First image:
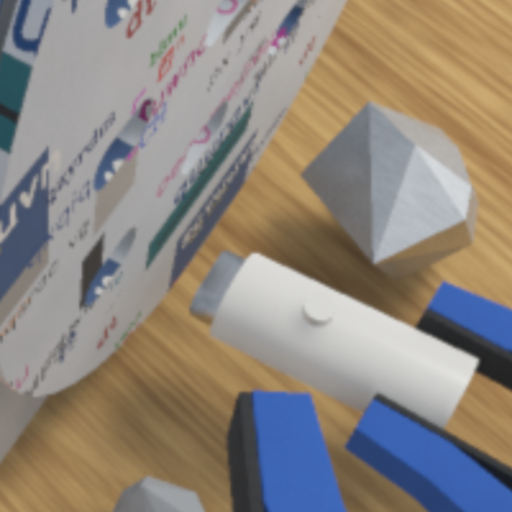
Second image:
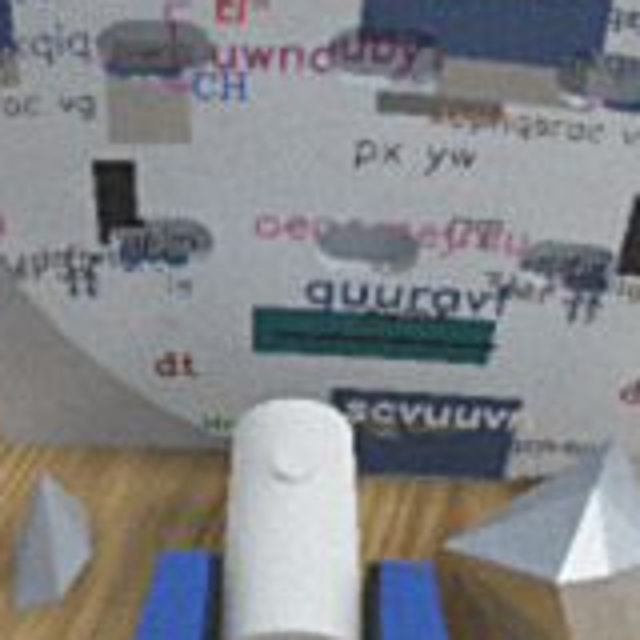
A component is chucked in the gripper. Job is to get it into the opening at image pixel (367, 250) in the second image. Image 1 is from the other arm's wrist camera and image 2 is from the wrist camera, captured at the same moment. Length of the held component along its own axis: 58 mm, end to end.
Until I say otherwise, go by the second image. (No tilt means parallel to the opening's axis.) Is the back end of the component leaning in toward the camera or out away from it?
toward

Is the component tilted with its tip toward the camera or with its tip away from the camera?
It's tilted 2° with its tip away from the camera.

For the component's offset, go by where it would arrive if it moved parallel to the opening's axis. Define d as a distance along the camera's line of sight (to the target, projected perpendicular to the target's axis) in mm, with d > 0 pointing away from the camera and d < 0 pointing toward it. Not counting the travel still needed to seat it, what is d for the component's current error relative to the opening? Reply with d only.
29.0

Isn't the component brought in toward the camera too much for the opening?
No

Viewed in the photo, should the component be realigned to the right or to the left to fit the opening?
Right

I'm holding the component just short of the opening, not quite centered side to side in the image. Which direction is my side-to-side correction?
Rightward.

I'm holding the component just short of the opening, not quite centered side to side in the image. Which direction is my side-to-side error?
Leftward.
